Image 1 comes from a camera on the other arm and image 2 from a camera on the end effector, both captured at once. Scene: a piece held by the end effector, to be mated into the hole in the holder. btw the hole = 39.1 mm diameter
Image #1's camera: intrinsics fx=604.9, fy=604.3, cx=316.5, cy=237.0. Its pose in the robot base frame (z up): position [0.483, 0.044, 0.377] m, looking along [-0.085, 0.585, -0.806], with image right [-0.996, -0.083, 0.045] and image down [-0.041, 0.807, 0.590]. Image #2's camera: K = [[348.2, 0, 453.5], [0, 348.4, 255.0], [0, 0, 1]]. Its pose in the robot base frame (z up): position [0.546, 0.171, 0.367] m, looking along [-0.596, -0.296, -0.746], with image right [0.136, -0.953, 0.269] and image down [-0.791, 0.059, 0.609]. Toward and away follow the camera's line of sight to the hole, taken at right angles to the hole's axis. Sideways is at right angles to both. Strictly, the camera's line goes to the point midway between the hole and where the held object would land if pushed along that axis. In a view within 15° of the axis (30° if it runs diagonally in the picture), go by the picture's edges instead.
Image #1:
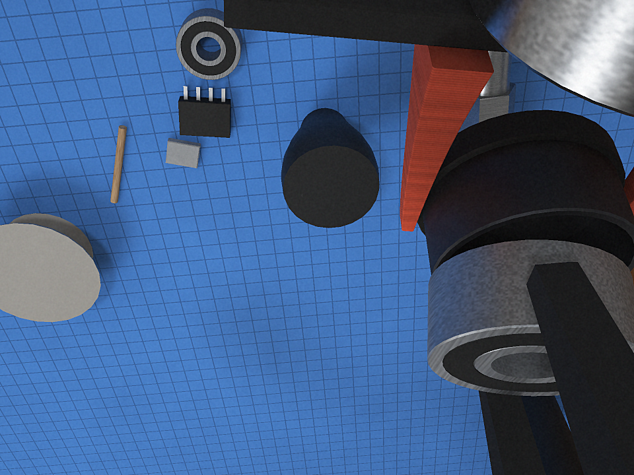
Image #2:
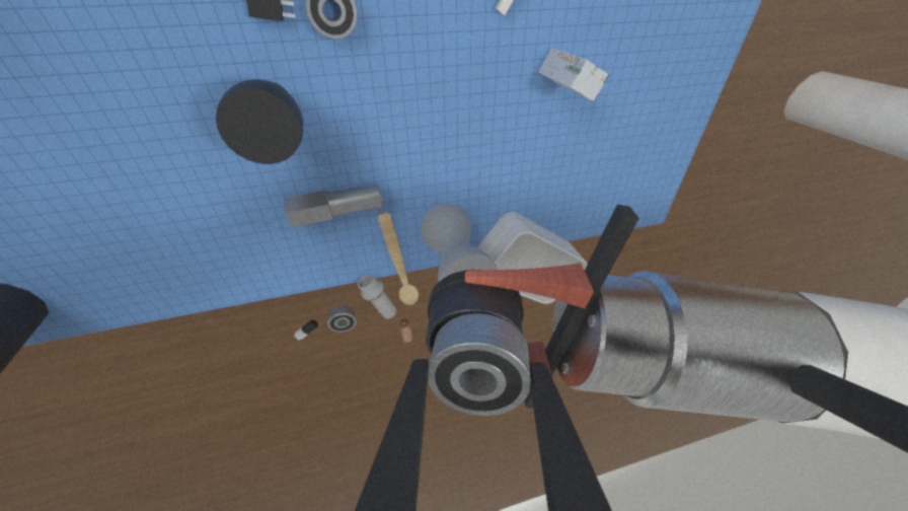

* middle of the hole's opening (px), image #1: (533,270)
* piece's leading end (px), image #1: (525,288)
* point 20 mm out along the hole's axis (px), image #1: (556,359)
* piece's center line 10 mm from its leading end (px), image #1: (529,334)
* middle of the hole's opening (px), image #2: (474,345)
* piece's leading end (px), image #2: (480,350)
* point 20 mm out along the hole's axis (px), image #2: (473,386)
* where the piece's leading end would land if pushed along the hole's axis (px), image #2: (480,340)
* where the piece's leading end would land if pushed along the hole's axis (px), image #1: (519,264)
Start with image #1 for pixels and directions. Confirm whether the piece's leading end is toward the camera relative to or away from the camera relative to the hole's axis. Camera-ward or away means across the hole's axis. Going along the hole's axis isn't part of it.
toward
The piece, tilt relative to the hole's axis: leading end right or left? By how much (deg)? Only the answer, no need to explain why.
right, 8°
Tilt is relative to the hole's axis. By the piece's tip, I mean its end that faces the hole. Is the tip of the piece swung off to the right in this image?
Yes.
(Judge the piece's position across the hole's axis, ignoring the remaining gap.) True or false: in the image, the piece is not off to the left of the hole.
False
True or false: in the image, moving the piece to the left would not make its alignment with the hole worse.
False
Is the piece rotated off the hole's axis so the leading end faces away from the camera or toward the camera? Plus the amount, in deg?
toward, 1°
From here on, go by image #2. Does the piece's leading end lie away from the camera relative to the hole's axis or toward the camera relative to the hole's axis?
toward
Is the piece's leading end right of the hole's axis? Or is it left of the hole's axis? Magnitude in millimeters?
right, 3 mm
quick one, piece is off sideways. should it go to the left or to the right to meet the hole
to the left
